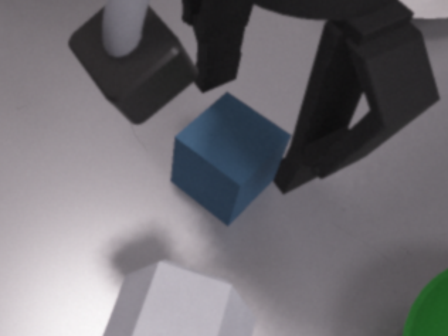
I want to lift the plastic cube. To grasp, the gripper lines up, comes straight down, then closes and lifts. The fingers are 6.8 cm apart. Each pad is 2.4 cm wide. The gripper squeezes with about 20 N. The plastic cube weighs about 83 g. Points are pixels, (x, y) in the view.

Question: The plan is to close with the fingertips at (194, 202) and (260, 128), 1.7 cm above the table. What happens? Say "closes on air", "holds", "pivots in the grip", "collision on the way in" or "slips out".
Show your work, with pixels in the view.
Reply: Way in: clear.
The fingers overlap it by 2.9 cm from their tips.
Width at the pads: 4.6 cm
Once gripped, the pads press on it head-on.
Weight: about 83 g
Center of mass: (227, 159), 0.1 cm horizontally from the middle of where it's gripped
The pads can hold that.
Answer: holds
